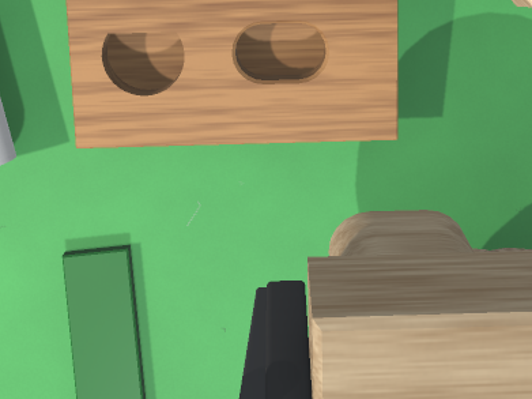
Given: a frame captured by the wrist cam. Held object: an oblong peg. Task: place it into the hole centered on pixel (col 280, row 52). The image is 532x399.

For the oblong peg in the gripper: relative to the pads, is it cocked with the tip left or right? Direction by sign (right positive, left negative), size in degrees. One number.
0
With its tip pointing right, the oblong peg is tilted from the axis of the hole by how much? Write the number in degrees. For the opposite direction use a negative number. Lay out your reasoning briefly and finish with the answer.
Tip at [397, 248]
30 mm back along its center line: [434, 358]
If it were straight, that would be at [435, 358]
The difference has a component of 0.7 px left
At about 7.07 px/mm, that's 0.7 / 7.07 = 0.1 mm
Its tail end leans asin(0.1 / 30) = 0° that way
=> 0
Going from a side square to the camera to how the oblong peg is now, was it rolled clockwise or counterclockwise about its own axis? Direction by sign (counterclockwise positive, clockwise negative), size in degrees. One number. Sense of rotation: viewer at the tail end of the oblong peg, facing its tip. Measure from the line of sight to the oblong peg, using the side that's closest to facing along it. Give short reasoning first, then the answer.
Across its tip, its midline runs from [332, 249] to [460, 246]
Square to the camera, that would run from [336, 267] to [458, 228]
So it's rolled about 18° clockwise
=> -18
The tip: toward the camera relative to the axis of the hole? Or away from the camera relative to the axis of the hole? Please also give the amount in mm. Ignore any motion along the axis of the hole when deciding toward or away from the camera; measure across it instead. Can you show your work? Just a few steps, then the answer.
Tip at [397, 248], hole at [280, 52]
Gap along the axis ≈ 85.8 mm
Pushed straight in, it lands at [347, 105]
Its miss has a component of 65.7 px away from the camera
Scale that way ≈ 3.12 px/mm
Offset = 65.7 / 3.12 = 21.1 mm
=> Away, 21.1 mm
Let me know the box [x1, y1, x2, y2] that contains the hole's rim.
[235, 23, 325, 81]
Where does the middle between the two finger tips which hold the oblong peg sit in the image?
[421, 331]
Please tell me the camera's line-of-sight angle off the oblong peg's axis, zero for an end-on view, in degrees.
31°
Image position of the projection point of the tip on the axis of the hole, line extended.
[284, 161]
